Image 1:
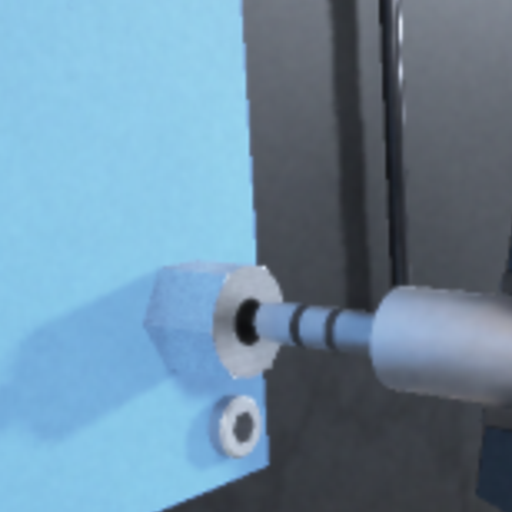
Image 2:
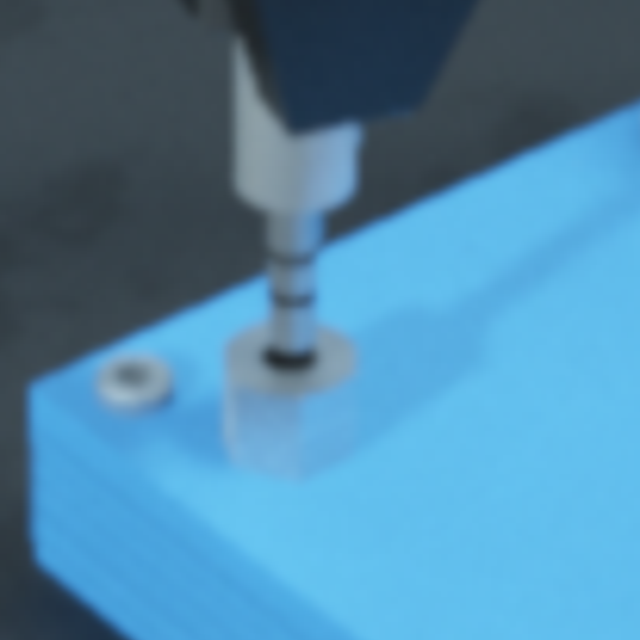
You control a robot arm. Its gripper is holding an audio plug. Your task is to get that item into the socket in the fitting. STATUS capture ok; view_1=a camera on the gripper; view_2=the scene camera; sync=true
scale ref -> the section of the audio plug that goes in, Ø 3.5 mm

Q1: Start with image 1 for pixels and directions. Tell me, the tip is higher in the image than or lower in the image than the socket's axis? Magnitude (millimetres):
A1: 0 mm
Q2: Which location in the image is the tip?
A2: (263, 320)
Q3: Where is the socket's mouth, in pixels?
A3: (249, 322)
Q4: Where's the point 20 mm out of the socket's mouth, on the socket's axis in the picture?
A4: (448, 346)
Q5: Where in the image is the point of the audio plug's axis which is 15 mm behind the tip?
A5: (410, 339)
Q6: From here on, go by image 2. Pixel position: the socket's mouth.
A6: (289, 357)
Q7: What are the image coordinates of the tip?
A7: (291, 342)
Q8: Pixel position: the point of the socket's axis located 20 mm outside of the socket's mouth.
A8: (294, 124)
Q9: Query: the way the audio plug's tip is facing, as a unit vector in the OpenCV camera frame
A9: [0.06, 0.82, 0.57]
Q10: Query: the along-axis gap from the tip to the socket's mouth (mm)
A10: 2
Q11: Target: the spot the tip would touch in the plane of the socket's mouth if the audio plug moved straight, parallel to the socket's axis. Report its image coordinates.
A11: (291, 359)
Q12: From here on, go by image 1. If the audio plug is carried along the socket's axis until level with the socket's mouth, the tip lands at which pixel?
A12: (249, 319)
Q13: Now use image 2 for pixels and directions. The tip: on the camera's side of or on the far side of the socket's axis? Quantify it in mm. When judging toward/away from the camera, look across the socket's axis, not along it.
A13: 0 mm
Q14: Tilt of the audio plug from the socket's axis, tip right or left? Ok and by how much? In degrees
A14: 0°
